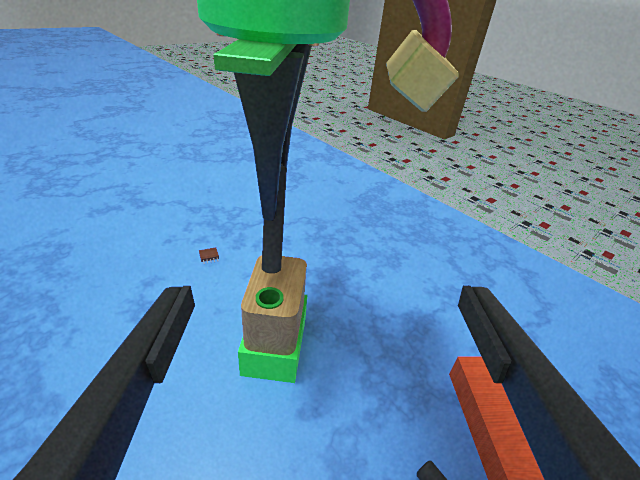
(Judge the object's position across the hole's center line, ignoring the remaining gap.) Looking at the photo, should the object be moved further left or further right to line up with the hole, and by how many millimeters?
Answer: Further left, 1.2 mm
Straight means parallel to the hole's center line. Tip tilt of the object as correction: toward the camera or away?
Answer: As correction, the tip should be tilted 18° away from the camera.
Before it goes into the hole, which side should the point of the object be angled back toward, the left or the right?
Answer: It should be angled back toward the right.
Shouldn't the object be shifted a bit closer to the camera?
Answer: Yes
